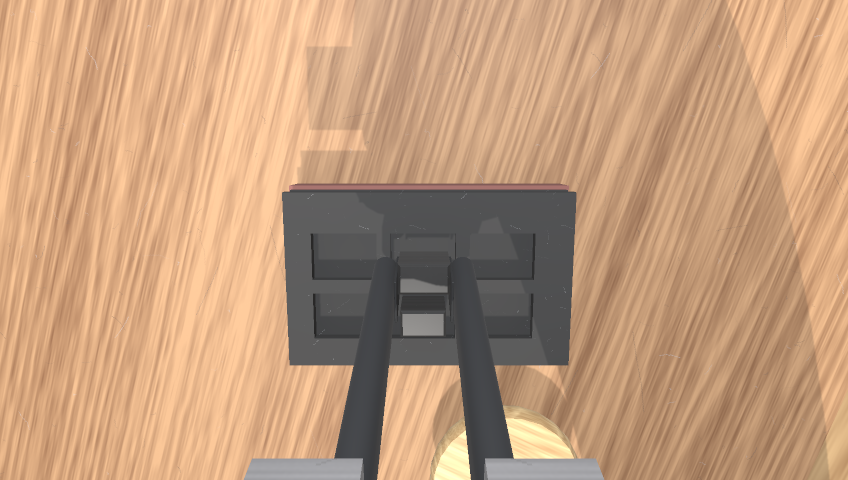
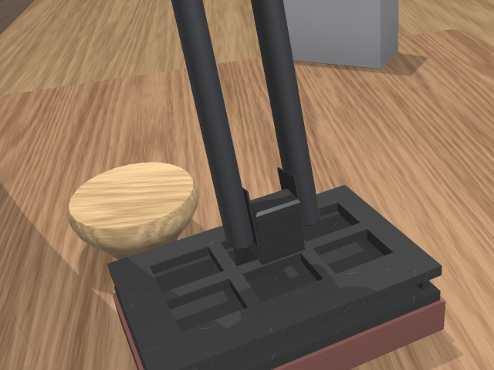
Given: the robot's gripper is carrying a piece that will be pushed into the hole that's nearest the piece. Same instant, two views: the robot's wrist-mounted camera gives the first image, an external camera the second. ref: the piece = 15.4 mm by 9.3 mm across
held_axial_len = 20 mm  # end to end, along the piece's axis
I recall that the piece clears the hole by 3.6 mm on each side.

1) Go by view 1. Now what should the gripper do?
It's lined up and straight, so push it straight in.

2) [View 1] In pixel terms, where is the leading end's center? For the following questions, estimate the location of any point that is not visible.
x=423, y=265

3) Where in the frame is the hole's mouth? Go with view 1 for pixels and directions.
x=423, y=257

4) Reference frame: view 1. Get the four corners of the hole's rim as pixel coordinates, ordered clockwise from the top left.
x=390, y=233, x=456, y=233, x=455, y=280, x=390, y=280

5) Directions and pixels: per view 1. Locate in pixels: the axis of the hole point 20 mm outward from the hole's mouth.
x=423, y=269

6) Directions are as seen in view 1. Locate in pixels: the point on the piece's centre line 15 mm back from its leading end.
x=423, y=275

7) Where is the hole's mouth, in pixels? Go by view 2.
x=281, y=276

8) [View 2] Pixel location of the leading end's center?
x=277, y=251

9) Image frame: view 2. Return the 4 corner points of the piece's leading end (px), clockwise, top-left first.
x=254, y=252, x=291, y=239, x=301, y=251, x=263, y=264

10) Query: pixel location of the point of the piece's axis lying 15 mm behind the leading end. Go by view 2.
x=273, y=214

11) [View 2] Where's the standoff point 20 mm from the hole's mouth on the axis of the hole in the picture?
x=276, y=228

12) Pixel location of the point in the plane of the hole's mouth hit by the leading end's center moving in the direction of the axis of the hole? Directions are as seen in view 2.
x=280, y=275

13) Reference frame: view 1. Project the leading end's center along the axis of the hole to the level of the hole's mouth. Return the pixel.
x=423, y=258

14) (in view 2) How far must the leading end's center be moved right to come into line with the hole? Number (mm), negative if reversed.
0.5
